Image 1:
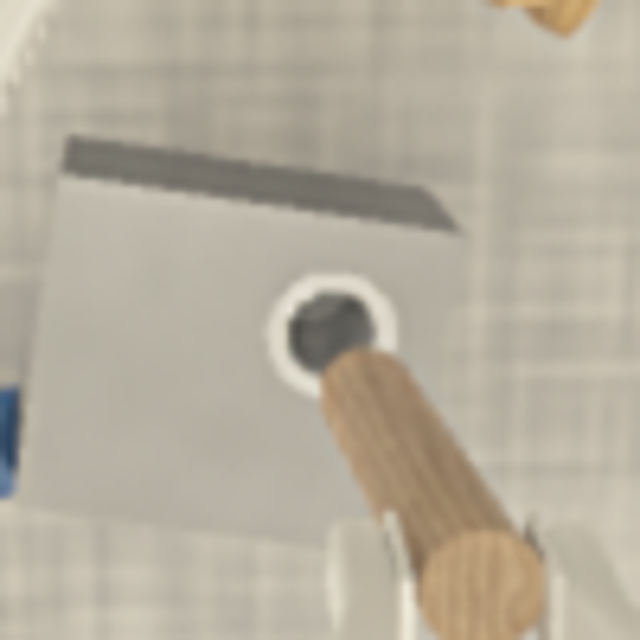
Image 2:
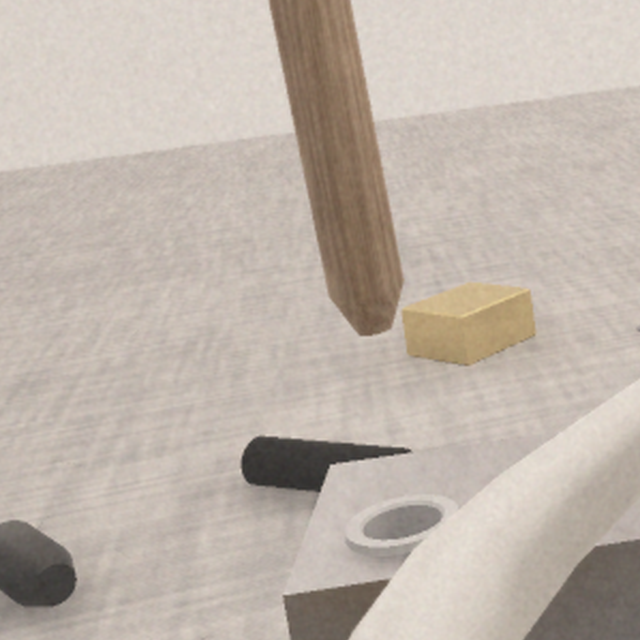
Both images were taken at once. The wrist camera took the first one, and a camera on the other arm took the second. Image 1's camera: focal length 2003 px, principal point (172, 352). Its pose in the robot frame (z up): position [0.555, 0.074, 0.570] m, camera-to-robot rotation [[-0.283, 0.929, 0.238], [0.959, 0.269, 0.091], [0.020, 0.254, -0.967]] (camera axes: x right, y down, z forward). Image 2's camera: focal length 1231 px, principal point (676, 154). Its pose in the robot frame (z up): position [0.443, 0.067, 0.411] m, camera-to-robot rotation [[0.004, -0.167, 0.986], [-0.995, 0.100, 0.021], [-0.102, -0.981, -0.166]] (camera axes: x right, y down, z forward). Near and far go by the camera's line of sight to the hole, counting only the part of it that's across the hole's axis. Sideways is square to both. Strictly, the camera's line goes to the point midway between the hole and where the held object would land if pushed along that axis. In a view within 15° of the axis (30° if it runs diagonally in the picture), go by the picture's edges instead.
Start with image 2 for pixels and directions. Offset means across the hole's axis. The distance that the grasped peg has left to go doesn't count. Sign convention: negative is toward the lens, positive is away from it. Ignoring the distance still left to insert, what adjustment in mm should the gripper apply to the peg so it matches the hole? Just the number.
2.4

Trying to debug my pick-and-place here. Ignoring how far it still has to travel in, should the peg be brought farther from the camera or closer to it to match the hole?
Farther

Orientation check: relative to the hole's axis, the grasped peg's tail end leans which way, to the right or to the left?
Left

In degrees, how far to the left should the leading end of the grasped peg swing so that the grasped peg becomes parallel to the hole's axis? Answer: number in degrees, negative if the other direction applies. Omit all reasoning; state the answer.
2

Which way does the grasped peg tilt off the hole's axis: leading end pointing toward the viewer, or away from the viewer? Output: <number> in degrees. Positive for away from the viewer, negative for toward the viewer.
0

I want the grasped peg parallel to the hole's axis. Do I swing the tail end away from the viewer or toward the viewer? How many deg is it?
0°

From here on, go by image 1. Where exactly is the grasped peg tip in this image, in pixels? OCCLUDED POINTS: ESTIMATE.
(357, 378)

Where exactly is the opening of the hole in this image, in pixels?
(332, 334)

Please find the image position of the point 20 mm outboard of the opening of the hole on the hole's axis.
(349, 379)

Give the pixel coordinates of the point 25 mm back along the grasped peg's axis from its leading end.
(397, 447)

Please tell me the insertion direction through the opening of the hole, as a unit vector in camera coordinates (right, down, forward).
[-0.02, -0.25, 0.97]

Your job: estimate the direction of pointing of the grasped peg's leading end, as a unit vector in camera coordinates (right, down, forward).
[-0.06, -0.25, 0.97]

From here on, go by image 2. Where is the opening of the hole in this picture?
(402, 519)

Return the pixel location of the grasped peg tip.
(374, 330)

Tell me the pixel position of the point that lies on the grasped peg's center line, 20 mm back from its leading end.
(346, 186)

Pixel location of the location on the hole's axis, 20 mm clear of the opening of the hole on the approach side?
(382, 384)

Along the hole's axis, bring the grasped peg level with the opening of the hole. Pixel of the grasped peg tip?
(404, 526)

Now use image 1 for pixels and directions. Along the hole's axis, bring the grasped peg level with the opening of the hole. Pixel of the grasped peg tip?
(331, 316)
